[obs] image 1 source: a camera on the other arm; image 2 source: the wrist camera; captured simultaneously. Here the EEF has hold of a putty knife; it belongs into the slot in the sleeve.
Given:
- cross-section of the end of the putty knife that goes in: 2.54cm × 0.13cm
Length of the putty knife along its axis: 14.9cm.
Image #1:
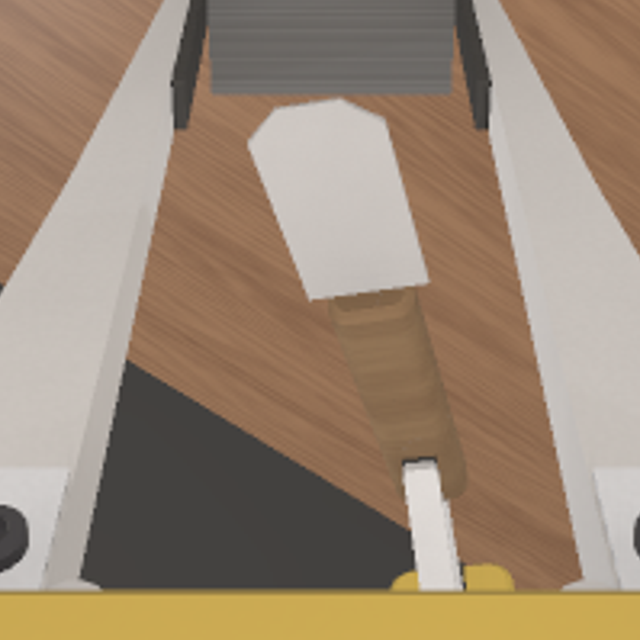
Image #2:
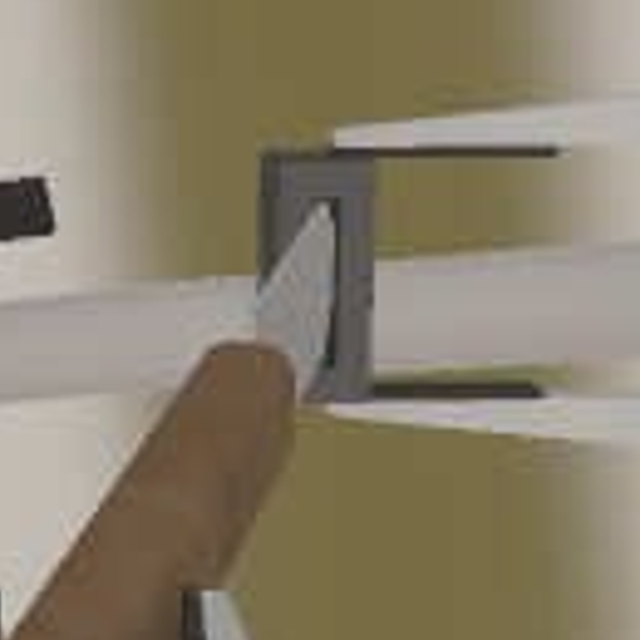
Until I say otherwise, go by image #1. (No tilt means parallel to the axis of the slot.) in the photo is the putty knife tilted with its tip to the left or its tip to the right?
left
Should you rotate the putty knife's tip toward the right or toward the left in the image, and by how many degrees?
Toward the right, 12°
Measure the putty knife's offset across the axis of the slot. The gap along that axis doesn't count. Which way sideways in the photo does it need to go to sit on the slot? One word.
right
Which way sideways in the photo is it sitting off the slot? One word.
left
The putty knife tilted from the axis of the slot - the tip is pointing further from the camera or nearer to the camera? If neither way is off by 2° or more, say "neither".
nearer
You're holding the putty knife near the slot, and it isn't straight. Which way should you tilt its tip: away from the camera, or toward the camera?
away
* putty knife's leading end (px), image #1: [306, 103]
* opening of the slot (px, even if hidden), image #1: [331, 69]
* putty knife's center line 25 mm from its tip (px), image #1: [335, 188]
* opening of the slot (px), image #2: [325, 285]
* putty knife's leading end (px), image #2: [331, 264]
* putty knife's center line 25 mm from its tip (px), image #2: [300, 315]
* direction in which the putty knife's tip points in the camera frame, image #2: [0.29, -0.45, 0.84]
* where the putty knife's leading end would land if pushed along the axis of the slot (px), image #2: [326, 259]
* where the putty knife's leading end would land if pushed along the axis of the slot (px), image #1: [306, 69]
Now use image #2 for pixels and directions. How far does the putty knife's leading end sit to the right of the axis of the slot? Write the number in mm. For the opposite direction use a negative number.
0.0
